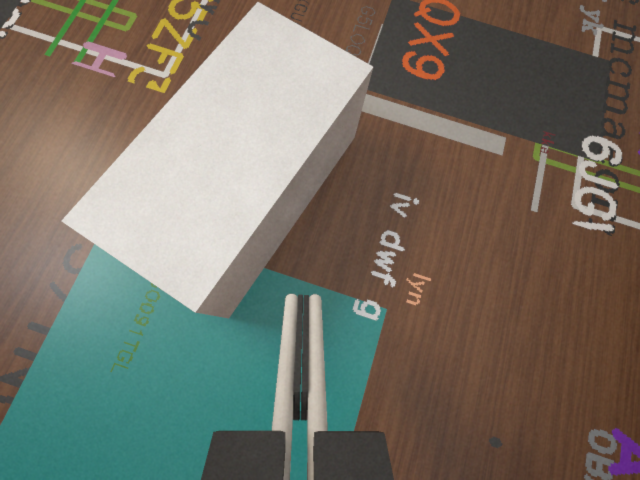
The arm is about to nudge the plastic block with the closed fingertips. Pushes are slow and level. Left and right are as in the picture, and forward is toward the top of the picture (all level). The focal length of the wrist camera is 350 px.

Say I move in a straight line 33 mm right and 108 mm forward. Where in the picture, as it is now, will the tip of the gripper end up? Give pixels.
(381, 57)

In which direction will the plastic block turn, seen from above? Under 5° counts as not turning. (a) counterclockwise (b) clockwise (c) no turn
c
